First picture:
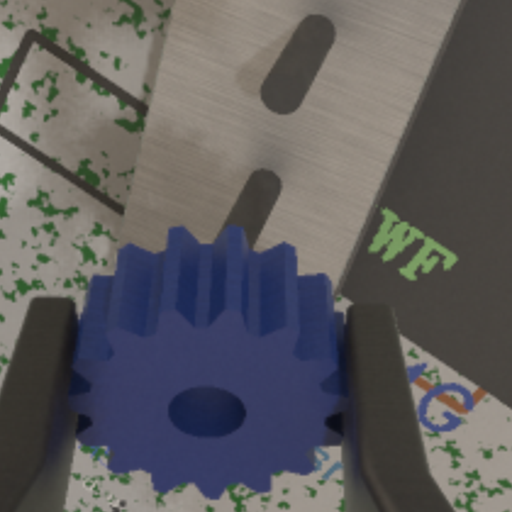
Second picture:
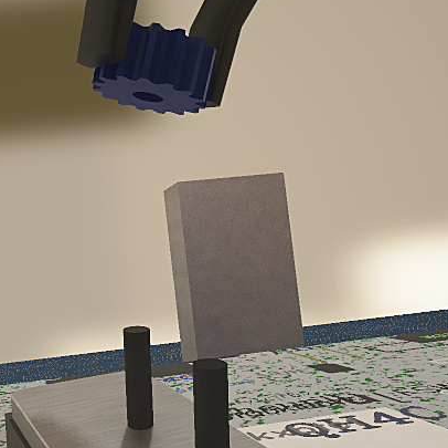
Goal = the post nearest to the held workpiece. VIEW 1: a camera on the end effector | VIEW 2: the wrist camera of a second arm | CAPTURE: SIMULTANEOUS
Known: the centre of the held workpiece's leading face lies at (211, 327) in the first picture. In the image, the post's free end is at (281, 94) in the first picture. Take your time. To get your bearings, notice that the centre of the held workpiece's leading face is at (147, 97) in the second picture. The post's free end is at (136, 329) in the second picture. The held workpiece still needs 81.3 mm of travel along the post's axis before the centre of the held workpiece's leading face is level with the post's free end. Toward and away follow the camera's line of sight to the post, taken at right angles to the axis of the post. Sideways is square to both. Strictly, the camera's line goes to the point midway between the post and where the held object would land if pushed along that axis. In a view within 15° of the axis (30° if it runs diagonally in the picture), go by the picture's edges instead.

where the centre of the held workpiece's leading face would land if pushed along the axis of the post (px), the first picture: (321, 104)
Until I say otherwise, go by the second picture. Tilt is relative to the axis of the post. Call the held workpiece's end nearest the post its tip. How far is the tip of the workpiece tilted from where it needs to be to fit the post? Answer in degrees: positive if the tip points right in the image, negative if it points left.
-15°
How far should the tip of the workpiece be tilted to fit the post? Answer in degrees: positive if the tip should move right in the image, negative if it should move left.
+15°
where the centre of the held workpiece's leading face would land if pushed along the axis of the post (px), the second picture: (156, 325)
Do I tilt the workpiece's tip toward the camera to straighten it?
No.
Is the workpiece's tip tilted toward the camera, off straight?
Yes.
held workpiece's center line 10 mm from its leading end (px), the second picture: (154, 68)
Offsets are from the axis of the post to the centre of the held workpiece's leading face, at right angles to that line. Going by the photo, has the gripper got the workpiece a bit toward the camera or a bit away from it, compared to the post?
A bit away from the camera, 5 mm.
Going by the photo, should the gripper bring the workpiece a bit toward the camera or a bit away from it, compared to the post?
A bit toward the camera, 5 mm.
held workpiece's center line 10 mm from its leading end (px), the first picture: (208, 375)
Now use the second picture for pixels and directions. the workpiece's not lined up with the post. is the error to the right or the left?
to the right
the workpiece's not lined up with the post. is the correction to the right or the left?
to the left
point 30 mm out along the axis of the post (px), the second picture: (132, 245)
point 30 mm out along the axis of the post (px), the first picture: (244, 158)
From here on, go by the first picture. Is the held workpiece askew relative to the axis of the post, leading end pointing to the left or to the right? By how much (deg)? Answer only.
16° left
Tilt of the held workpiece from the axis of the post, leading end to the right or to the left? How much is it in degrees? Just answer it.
16° left
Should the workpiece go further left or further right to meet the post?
left
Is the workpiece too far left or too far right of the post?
right
